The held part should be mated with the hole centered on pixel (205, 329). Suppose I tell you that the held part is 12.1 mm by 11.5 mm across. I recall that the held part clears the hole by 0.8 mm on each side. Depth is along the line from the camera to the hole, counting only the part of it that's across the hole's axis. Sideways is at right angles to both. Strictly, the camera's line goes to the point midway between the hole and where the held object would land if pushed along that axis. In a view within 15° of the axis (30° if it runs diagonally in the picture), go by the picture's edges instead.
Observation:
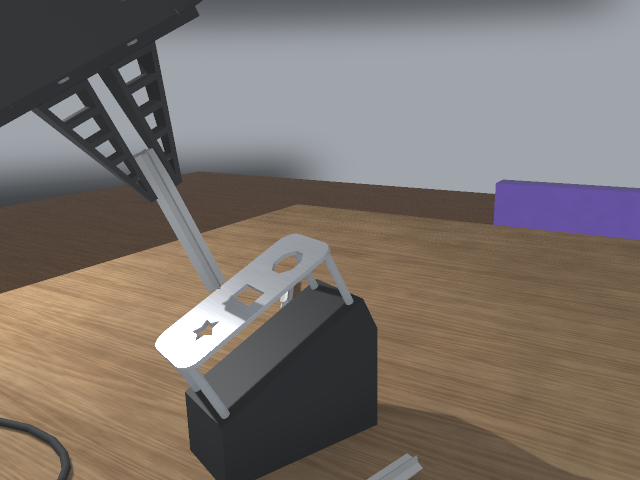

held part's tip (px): (215, 286)
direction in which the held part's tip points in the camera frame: [0.35, 0.82, 0.45]
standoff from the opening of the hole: 8.4 mm
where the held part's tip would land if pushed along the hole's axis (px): (223, 297)
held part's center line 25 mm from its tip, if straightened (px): (193, 251)
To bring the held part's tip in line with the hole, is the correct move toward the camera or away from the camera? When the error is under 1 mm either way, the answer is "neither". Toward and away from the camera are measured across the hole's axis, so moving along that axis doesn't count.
toward
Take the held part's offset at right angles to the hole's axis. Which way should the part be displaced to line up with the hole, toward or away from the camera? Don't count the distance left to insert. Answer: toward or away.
toward
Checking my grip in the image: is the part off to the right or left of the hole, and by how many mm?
Right, 17.6 mm
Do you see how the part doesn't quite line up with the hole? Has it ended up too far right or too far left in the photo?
It's ended up too far right.
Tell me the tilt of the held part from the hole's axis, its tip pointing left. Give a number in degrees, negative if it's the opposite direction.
3
